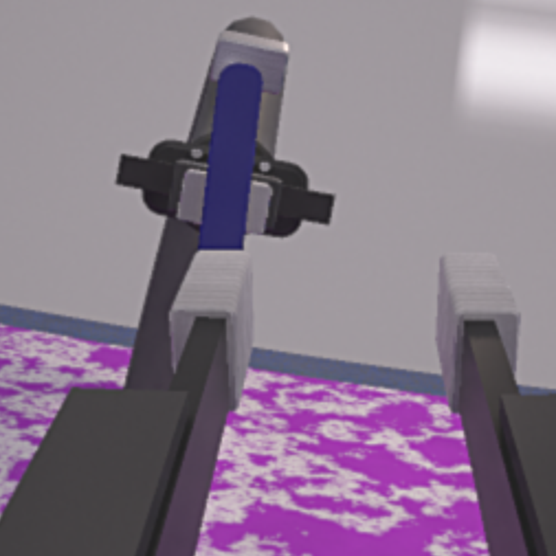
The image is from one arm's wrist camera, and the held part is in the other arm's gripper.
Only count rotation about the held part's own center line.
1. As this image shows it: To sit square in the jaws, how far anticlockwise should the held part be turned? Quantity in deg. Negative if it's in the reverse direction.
-4

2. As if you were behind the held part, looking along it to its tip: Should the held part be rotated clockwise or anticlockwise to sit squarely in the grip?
anticlockwise
